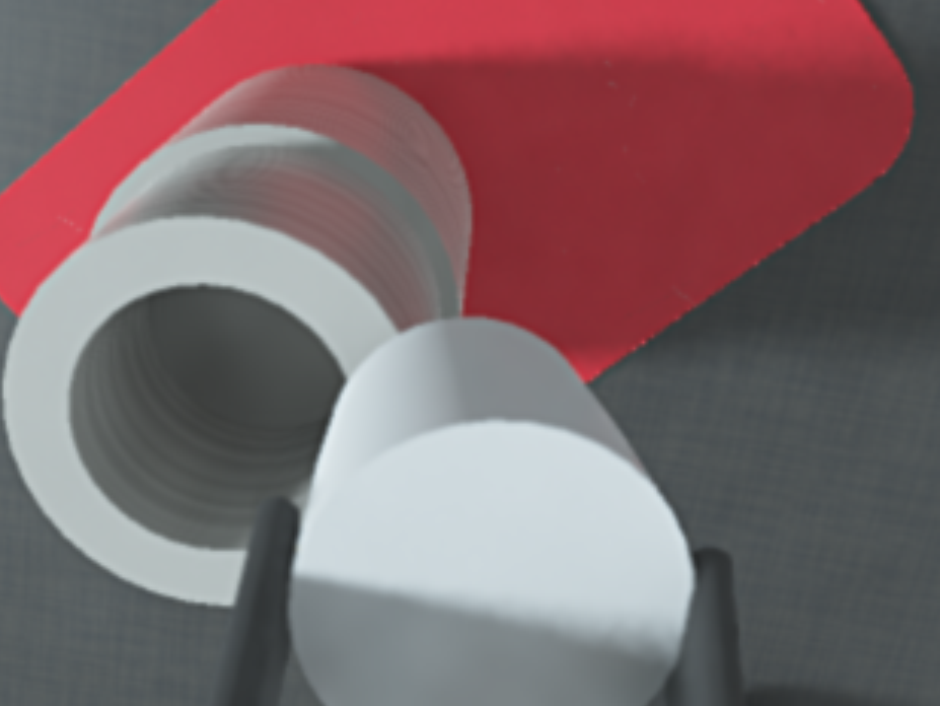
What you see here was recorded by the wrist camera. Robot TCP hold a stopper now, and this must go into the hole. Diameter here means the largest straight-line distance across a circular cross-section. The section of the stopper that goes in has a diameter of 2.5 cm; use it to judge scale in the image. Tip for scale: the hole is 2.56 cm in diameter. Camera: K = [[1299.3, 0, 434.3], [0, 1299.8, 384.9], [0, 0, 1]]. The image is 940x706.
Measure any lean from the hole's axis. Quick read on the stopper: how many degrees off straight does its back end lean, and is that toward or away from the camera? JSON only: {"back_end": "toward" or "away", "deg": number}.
{"back_end": "toward", "deg": 3}

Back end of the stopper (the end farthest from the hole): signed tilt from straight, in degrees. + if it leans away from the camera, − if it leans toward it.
-3°

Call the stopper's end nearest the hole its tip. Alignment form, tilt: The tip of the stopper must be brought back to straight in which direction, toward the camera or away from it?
The tip must be brought back 3° toward the camera.

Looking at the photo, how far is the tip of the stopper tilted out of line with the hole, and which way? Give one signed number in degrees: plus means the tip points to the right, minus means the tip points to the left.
-5°

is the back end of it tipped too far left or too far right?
right

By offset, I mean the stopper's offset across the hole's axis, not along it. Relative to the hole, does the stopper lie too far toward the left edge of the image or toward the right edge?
It lies too far toward the right edge.

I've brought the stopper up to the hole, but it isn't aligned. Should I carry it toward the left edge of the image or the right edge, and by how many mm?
The left edge, 21.2 mm

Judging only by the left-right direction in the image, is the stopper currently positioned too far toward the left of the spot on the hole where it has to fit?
No
